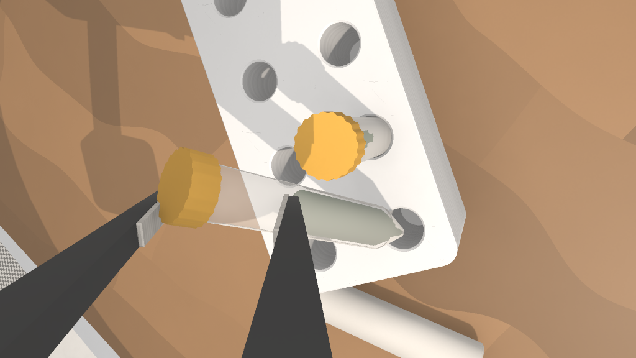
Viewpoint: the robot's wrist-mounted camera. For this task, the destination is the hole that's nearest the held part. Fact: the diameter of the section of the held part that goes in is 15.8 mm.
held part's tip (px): [399, 232]
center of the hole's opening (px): [401, 229]
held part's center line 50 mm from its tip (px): [300, 211]
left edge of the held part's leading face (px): [395, 231]
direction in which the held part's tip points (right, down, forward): [0.74, 0.21, 0.64]
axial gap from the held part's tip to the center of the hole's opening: 4 mm
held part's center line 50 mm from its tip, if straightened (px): [365, 277]
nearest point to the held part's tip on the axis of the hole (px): [399, 232]
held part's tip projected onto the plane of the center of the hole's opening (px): [401, 229]

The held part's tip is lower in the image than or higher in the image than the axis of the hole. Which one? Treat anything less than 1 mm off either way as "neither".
neither

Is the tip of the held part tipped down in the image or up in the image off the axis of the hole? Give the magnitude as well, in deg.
down, 17°

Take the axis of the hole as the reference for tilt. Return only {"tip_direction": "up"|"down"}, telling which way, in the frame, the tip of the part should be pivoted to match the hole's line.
{"tip_direction": "up"}
